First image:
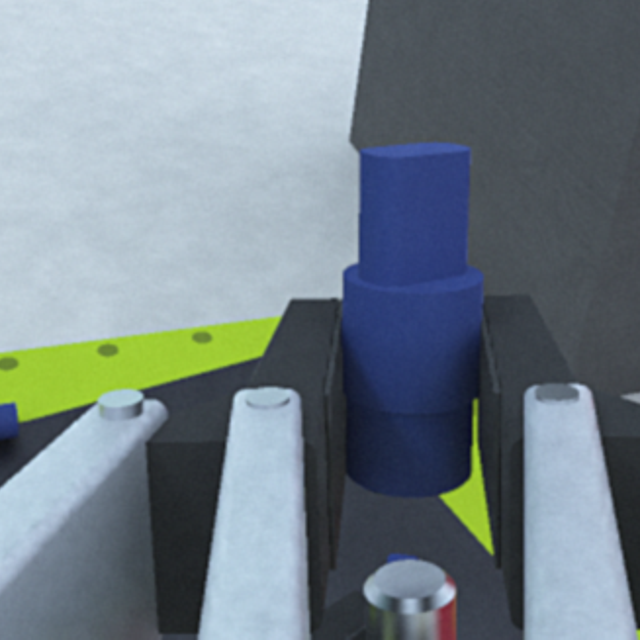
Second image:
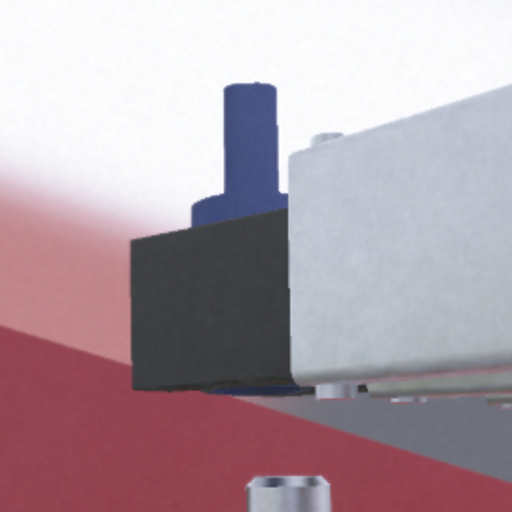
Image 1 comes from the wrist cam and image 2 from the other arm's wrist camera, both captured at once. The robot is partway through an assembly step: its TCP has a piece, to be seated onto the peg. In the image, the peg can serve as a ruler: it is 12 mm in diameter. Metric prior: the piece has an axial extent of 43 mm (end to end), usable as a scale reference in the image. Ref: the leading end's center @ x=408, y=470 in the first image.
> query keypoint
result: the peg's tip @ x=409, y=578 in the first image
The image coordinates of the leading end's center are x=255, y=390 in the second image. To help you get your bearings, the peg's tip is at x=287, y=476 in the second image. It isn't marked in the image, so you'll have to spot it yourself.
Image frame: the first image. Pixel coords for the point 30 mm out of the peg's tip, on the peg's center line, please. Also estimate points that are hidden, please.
x=405, y=361

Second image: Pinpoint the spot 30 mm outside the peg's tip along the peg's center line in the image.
x=283, y=266

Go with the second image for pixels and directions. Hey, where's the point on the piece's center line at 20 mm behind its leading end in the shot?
x=253, y=254

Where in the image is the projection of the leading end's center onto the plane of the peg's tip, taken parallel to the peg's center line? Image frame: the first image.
x=410, y=556

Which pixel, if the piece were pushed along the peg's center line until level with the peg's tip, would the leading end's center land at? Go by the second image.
x=257, y=476

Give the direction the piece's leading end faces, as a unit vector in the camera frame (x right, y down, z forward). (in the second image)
[0.02, 1.00, -0.08]

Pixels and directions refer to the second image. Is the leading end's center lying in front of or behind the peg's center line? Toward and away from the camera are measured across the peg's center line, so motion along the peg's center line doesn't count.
Behind

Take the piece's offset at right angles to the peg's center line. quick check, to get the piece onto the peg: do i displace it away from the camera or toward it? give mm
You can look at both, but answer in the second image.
toward the camera, 3.4 mm

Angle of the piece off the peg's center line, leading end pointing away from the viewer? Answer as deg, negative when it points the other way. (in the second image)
-3

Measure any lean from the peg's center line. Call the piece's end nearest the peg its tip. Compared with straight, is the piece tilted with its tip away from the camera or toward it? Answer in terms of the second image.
It's tilted with its tip toward the camera.

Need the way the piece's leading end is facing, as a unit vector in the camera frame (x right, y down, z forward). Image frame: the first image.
[-0.02, 0.98, 0.17]

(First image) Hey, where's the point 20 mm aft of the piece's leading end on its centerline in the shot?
x=411, y=326

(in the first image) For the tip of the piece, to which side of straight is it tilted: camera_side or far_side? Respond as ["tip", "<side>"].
["tip", "camera_side"]

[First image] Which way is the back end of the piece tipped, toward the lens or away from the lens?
Away from the lens

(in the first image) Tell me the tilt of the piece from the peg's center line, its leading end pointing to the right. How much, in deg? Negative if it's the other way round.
-2

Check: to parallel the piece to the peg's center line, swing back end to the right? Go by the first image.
No
